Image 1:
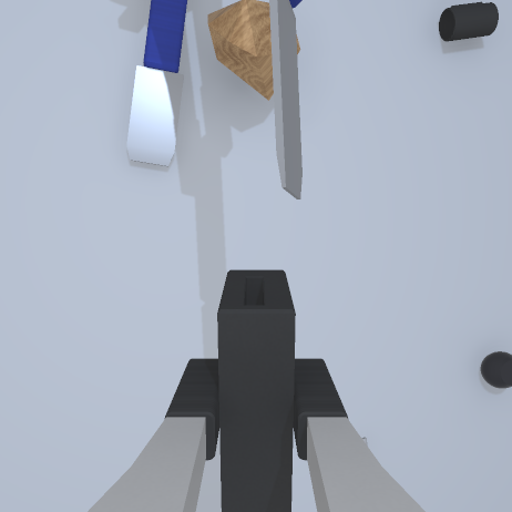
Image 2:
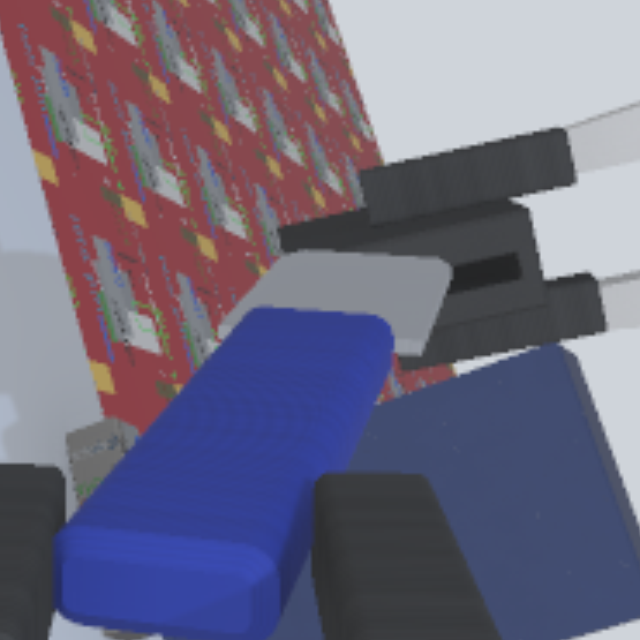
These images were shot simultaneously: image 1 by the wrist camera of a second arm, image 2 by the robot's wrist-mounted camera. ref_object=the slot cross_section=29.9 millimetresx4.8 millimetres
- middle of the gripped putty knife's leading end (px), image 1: (291, 193)
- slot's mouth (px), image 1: (254, 289)
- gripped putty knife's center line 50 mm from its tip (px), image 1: (283, 8)
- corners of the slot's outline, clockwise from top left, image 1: (246, 276), (262, 276), (264, 305), (243, 305)
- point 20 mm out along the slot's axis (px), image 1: (254, 213)
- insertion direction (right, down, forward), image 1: [0.00, 0.96, 0.26]
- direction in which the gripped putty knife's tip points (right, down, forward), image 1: [0.05, 1.00, 0.03]
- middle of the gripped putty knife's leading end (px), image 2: (371, 257)
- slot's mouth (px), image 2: (436, 283)
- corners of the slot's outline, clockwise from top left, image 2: (351, 288), (516, 252), (522, 278), (357, 314)
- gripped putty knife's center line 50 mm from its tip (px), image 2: (323, 332)
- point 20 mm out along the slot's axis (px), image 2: (452, 299)
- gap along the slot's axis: 24 mm
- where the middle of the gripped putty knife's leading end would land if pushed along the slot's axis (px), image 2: (359, 242)
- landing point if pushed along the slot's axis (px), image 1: (290, 279)
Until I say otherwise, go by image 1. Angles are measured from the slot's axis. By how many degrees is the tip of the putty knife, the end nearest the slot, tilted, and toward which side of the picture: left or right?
3° to the right
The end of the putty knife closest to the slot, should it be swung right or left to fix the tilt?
It should be swung left.
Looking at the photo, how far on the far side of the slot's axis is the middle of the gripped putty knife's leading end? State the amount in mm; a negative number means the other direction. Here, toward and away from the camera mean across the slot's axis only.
12
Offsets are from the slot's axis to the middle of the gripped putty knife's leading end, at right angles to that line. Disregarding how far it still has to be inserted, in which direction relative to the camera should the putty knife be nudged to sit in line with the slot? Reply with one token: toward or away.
toward
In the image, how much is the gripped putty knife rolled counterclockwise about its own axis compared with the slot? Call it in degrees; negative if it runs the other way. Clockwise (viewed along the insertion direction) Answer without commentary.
-14
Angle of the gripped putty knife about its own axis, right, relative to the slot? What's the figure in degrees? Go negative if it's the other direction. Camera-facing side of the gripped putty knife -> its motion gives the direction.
-14
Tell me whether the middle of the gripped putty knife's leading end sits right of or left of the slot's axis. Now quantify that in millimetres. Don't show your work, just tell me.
right, 10 mm
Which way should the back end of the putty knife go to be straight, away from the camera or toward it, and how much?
Toward the camera, 13 degrees.
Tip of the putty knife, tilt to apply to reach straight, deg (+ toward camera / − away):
-13°
